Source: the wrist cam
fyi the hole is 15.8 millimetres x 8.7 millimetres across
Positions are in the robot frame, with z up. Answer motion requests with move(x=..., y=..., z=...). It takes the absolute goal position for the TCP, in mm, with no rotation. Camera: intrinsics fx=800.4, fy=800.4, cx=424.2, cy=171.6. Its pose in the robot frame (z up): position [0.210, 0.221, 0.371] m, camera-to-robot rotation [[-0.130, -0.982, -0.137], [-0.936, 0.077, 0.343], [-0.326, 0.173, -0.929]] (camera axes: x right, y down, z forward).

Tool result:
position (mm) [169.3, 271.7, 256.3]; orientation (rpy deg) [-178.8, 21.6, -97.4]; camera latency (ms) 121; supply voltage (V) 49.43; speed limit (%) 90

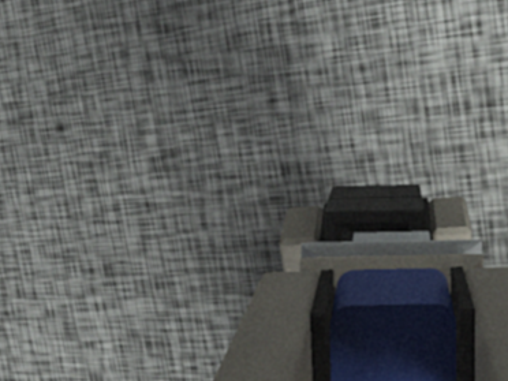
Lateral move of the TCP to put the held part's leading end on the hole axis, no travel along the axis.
move(x=169.5, y=275.0, z=257.6)
